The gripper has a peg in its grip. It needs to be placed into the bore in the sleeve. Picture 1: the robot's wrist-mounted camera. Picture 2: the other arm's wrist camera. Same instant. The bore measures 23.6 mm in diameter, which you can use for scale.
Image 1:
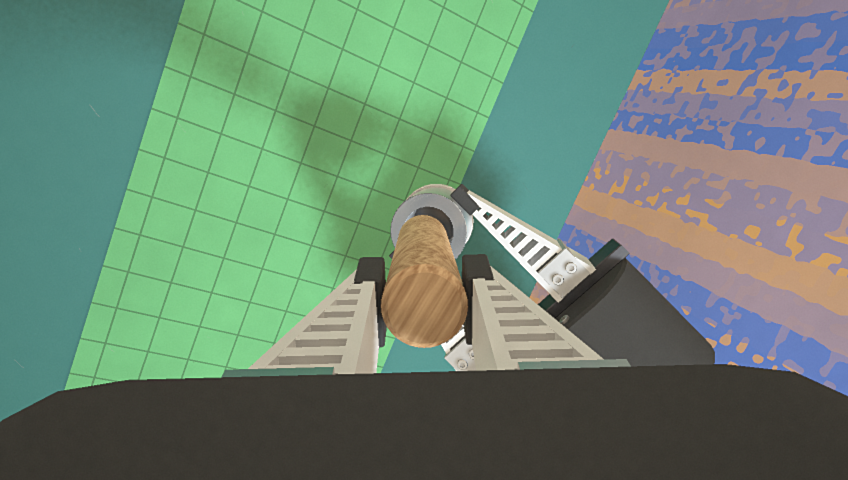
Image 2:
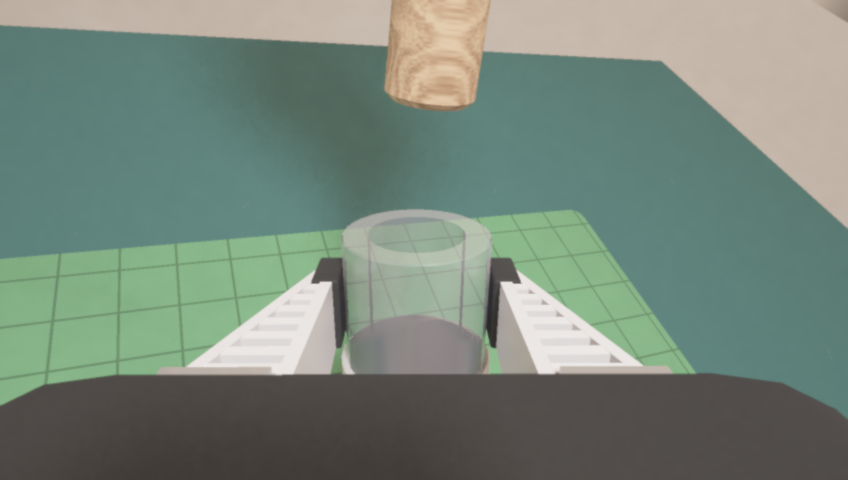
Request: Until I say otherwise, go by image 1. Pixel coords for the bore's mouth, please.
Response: [428, 231]

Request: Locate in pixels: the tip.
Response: [422, 238]

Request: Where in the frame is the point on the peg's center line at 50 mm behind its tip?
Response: [423, 264]

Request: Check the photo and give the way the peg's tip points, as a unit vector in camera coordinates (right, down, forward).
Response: [-0.01, -0.17, 0.99]

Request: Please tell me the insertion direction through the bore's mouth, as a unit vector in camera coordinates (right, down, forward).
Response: [0.13, -0.18, 0.97]

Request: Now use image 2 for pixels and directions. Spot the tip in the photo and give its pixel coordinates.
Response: [428, 101]

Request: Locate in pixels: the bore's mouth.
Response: [416, 233]

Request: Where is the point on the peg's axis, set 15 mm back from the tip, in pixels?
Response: [437, 28]

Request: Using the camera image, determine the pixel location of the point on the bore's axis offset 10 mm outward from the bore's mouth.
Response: [417, 193]

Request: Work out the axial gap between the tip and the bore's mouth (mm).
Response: 31.0 mm

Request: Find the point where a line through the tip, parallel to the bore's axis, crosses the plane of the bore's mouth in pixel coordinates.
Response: [427, 232]

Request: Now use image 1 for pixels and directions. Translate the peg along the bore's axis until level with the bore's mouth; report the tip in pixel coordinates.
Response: [431, 227]

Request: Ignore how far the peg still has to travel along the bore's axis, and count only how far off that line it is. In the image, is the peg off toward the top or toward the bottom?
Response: Top

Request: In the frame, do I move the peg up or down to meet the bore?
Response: down

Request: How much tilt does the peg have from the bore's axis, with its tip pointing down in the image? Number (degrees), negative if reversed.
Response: 1

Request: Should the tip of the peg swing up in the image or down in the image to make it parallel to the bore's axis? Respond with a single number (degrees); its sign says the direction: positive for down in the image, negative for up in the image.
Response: -1

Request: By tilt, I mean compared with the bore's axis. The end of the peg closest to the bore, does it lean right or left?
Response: It leans left.

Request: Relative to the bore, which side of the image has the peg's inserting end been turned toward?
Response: Left

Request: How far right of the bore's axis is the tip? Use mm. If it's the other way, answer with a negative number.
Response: 1.4

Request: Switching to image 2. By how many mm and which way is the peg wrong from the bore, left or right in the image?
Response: 2.5 mm right

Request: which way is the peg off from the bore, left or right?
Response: right
